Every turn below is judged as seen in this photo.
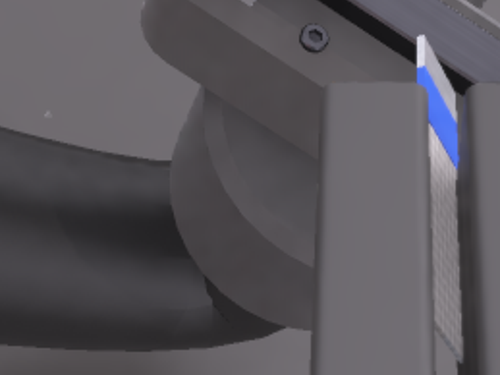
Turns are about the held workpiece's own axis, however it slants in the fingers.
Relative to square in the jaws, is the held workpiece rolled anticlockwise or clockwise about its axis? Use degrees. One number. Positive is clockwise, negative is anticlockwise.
-22
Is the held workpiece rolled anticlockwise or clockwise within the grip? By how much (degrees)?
22 degrees anticlockwise
